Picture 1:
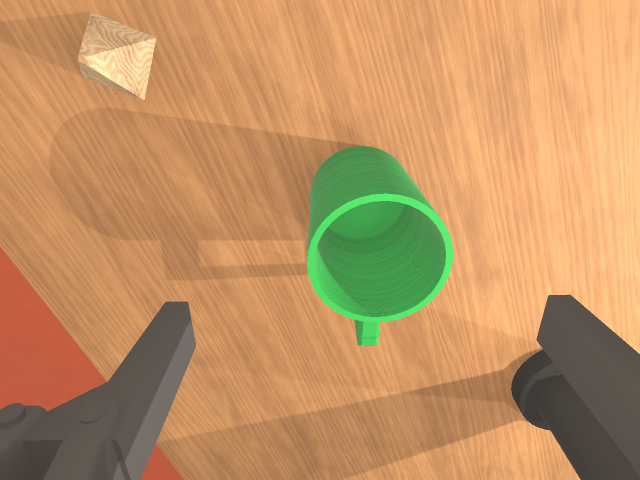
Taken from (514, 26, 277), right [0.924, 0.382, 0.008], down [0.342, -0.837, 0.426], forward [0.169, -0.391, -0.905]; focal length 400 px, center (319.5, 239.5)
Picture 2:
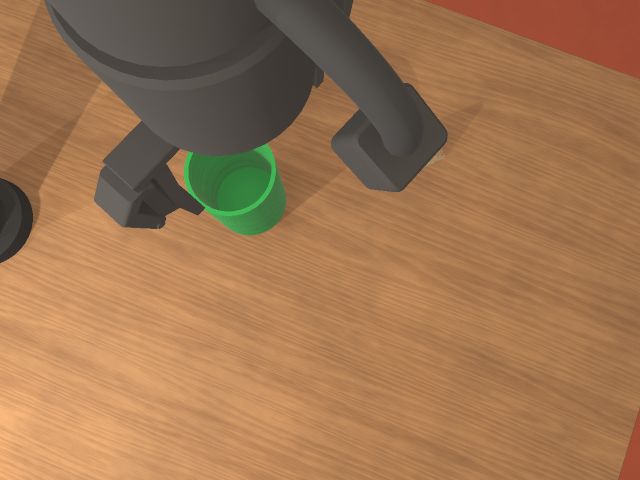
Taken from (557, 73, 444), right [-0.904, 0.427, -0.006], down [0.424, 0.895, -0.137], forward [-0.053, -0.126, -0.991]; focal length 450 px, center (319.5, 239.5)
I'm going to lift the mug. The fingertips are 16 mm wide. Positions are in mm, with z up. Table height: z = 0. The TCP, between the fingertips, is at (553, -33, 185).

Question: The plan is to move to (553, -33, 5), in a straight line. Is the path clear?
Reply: No

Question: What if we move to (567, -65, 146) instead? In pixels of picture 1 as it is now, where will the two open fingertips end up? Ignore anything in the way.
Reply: (232, 336) and (475, 331)

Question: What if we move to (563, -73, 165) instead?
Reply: (204, 382) and (470, 377)

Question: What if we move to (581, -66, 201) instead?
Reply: (240, 475) and (581, 469)

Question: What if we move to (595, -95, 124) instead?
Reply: (276, 370) and (475, 366)

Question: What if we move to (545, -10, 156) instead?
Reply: (211, 208) and (520, 203)

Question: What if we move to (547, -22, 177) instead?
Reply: (188, 273) and (532, 267)
